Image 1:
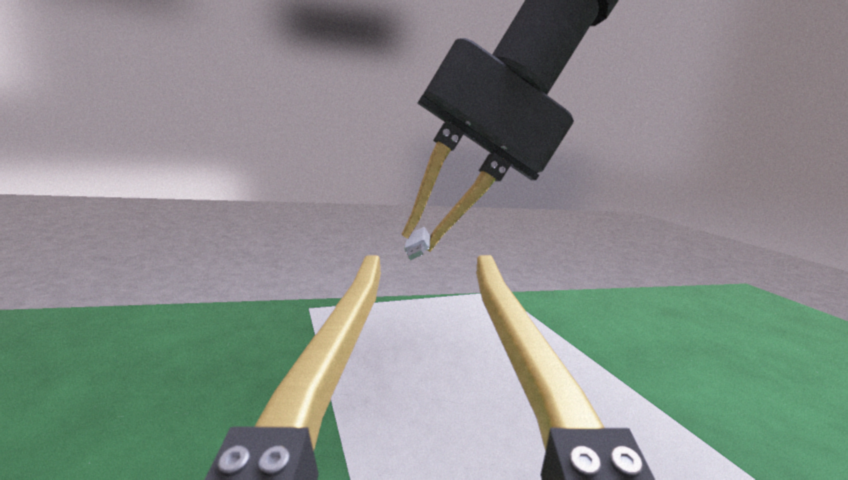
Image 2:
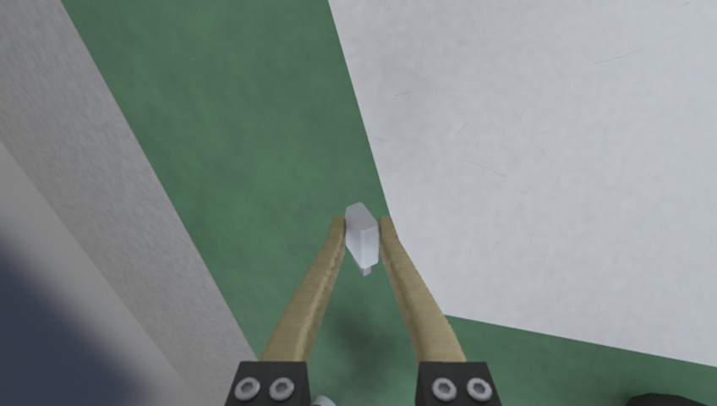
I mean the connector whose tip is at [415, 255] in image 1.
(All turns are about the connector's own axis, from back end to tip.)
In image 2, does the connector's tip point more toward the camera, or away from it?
away
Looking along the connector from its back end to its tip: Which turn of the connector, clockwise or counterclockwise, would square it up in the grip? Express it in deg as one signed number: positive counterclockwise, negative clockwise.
-29
